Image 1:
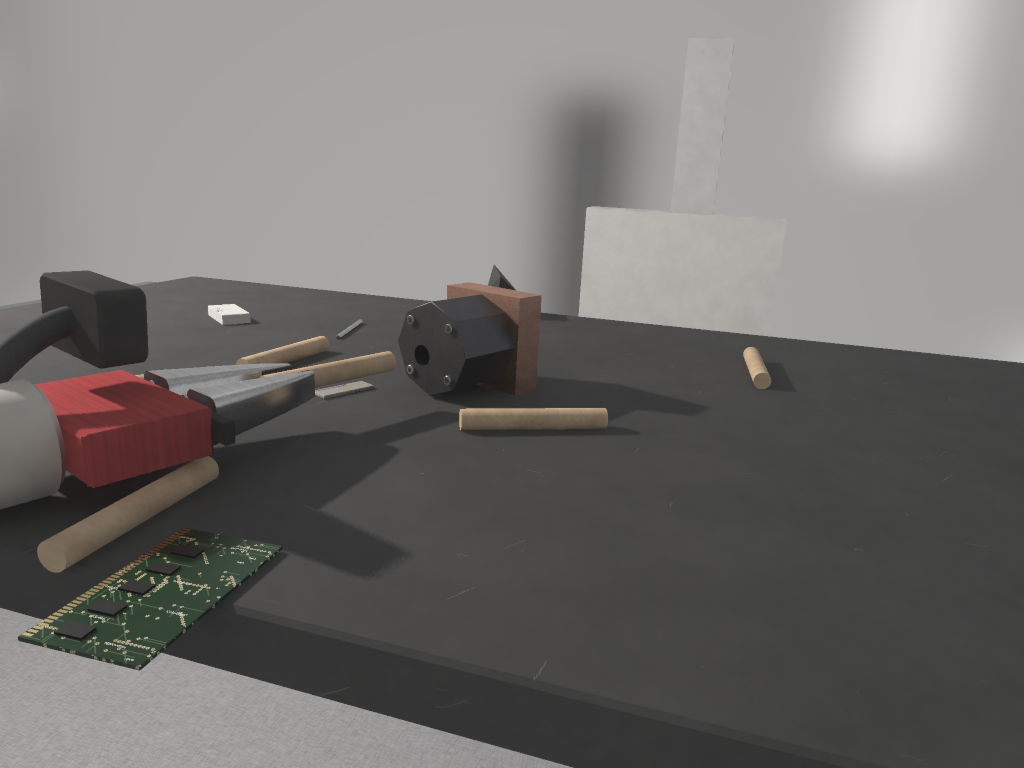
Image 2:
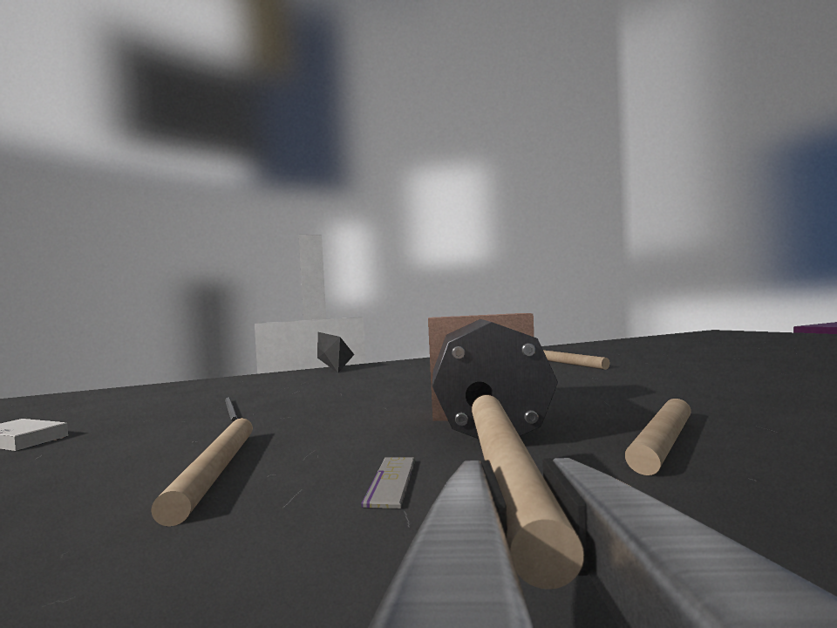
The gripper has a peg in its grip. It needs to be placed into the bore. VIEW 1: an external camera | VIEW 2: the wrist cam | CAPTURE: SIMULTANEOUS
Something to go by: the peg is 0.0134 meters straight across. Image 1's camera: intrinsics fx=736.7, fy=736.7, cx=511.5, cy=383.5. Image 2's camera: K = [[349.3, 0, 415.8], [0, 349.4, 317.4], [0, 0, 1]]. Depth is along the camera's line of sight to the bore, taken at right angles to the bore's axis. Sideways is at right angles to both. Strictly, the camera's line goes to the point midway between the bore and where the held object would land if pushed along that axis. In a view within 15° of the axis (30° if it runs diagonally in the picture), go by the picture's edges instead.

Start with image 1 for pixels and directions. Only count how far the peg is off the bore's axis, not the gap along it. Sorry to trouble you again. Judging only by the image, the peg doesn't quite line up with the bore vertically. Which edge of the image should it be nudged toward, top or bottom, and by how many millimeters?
Bottom, 0.8 mm
